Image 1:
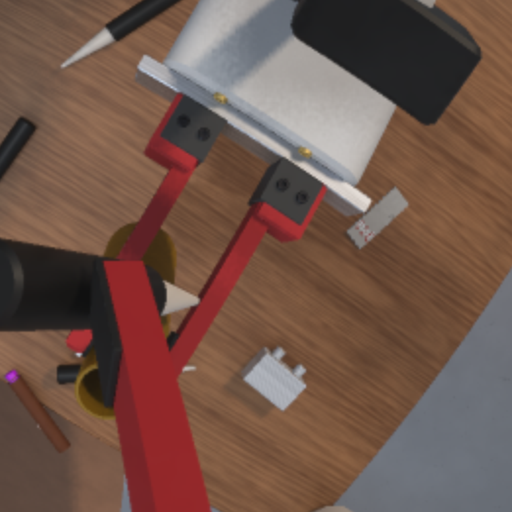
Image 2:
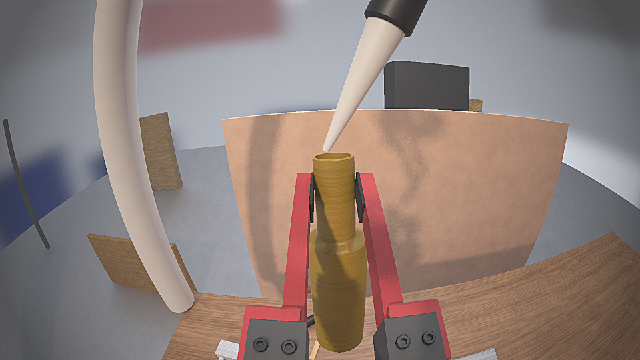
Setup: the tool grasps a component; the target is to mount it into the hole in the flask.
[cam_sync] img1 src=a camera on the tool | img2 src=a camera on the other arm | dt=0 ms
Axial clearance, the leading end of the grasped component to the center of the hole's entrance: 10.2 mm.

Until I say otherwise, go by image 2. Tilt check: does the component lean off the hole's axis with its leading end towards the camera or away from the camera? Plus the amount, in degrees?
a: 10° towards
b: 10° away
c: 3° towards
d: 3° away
b
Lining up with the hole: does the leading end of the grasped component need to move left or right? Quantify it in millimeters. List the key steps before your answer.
Leading end at [325, 150], hole at [333, 155]
Gap along the axis ≈ 10.2 mm
Pushed straight in, it lands at [327, 181]
Its miss has a component of 6.8 px left
Scale that way ≈ 2.39 px/mm
Offset = 6.8 / 2.39 = 2.8 mm
Answer: Right, 2.8 mm
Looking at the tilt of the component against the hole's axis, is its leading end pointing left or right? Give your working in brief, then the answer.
Leading end at [325, 150]
30 mm back along its center line: [367, 63]
If it were straight, that would be at [319, 56]
The difference has a component of 46.6 px right
At about 3.32 px/mm, that's 46.6 / 3.32 = 14.0 mm
Its tail end leans asin(14.0 / 30) = 28° that way, so its leading end points left
Answer: Left
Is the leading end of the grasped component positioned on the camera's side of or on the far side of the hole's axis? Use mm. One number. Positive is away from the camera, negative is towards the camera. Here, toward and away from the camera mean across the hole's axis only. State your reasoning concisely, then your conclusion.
Image 2: leading end at [325, 150], hole at [333, 155]
Image 1: leading end at [195, 300], hole at [106, 392]
Let g be the gap along the axis, d the offset away from image 2's camera, and s the offset to the right in image 2
s ≈ -2.8 mm
In image 2 it looks 1.8 mm out along the axis: 0.98 g + 0.18 d = 1.8
In image 1 it looks -31.7 mm out along the axis: 0.51 g + 0.81 d - 0.29 s = -31.7
Solving: g = 10.4 mm, d = -46.7 mm
Answer: -46.7
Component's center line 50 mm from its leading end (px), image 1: [126, 295]
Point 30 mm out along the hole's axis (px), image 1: [92, 443]
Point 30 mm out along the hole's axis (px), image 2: [329, 96]
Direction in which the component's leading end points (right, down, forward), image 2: [-0.41, 0.82, 0.40]
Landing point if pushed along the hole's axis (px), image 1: [195, 287]
